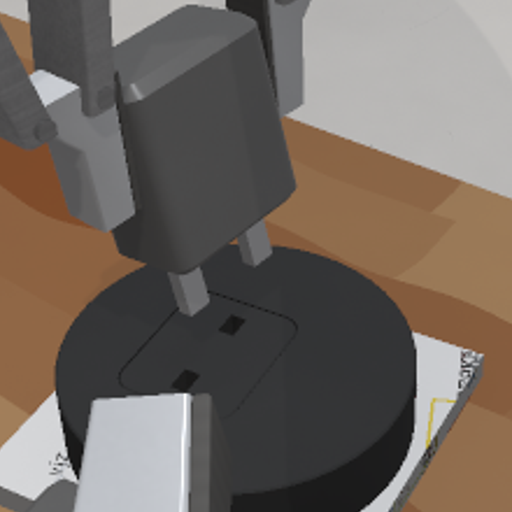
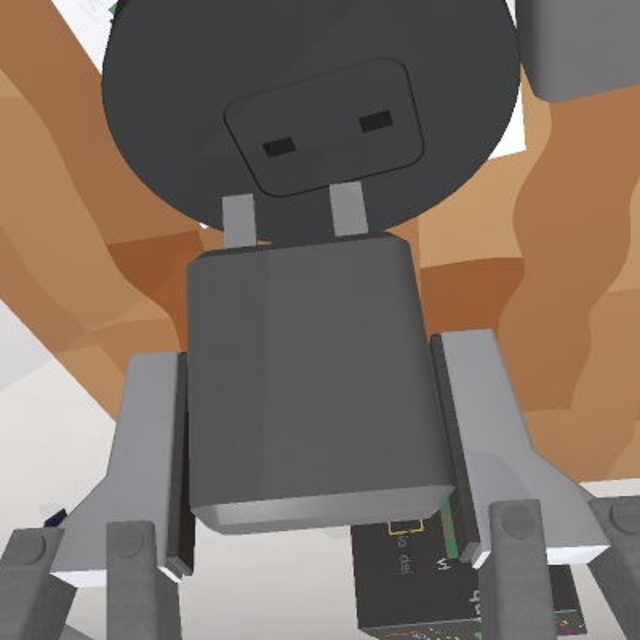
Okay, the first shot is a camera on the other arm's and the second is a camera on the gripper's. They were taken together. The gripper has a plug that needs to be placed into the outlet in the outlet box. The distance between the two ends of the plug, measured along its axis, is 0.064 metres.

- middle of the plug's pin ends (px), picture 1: (227, 283)
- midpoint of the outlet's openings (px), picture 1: (209, 352)
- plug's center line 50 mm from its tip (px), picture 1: (174, 100)
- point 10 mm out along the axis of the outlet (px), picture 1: (206, 321)
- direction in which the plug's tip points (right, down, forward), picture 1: [0.21, 0.84, 0.50]
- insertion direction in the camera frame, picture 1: [0.03, 0.80, 0.60]
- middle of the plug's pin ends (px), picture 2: (291, 192)
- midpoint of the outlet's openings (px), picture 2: (326, 134)
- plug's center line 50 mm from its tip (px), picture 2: (315, 436)
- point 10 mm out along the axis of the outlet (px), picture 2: (329, 166)
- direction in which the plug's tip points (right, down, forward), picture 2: [-0.07, -0.89, 0.45]
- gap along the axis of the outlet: 16.2 mm
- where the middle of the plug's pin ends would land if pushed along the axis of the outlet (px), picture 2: (289, 139)
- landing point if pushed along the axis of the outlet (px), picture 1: (231, 333)
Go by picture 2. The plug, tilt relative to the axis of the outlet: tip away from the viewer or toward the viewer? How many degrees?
toward, 11.7 degrees
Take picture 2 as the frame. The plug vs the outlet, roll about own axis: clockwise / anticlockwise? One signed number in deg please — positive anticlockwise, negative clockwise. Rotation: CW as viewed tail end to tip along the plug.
-13.2
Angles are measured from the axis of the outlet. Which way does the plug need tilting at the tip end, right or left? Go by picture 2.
Right
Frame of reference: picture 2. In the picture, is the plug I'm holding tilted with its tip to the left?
Yes
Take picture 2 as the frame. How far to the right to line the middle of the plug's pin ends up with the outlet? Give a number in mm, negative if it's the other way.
8.2
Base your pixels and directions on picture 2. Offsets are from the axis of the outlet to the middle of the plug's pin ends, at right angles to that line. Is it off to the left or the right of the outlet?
left
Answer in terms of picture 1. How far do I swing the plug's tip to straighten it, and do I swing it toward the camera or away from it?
7.0°, away from the camera
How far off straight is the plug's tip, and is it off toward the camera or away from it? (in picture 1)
7.0°, toward the camera
